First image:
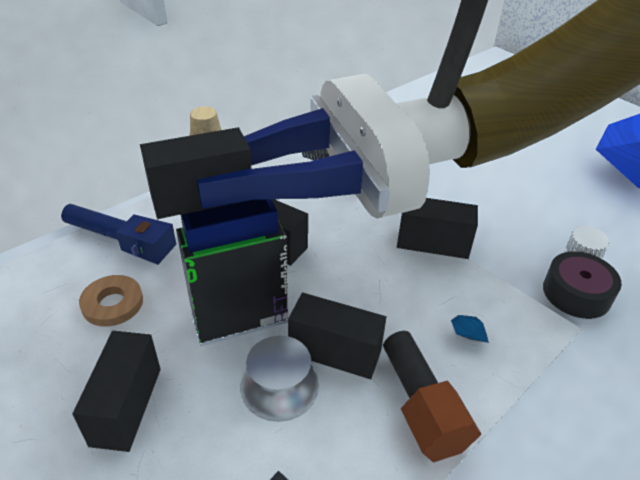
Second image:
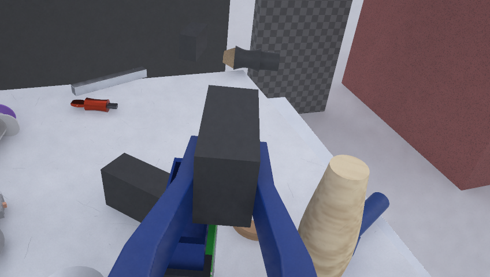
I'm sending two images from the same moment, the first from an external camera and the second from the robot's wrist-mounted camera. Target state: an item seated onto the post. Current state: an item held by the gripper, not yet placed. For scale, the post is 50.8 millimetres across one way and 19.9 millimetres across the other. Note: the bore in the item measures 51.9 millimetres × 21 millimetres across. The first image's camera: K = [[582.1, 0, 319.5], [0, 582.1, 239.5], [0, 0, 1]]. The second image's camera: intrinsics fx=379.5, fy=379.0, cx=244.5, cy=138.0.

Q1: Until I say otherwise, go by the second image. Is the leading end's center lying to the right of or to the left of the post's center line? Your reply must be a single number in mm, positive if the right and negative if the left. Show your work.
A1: Leading end at [225, 180], post at [187, 195]
Gap along the axis ≈ 0.1 mm
Pushed straight on, it lands at [225, 181]
Its miss has a component of 36.9 px to the right
Scale that way ≈ 2.26 px/mm
Offset = 36.9 / 2.26 = 16.3 mm
Final answer: 16.3
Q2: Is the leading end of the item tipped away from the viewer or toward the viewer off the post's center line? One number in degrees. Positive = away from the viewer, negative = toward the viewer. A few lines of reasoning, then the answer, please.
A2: If it were straight, the item would be seen about 49° from end-on
It's seen about 49° from end-on
Its top leans 49 - 49 = 0°
Final answer: 0
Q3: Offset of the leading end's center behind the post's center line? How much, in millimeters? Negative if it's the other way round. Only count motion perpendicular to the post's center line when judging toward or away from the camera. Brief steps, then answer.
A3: The second image: leading end at [225, 180], post at [187, 195]
The first image: leading end at [202, 197], post at [228, 209]
Let g be the gap along the axis, d the offset away from the second image's camera, and s the offset to the right in the second image
s ≈ 16.3 mm
In the second image it looks 6.5 mm out along the axis: 0.72 g + 0.69 d - 0.05 s = 6.5
In the first image it looks -14.0 mm across the axis (right is positive): -0.97 d - 0.24 s = -14.0
Solving: g = 0.2 mm, d = 10.4 mm
Final answer: 10.4
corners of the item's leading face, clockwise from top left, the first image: [150, 195], [243, 176], [253, 199], [157, 220]
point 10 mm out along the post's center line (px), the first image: [226, 195]
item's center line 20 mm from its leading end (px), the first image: [197, 168]
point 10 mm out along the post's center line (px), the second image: [187, 178]
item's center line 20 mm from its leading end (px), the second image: [228, 145]
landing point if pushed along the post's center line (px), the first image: [202, 197]
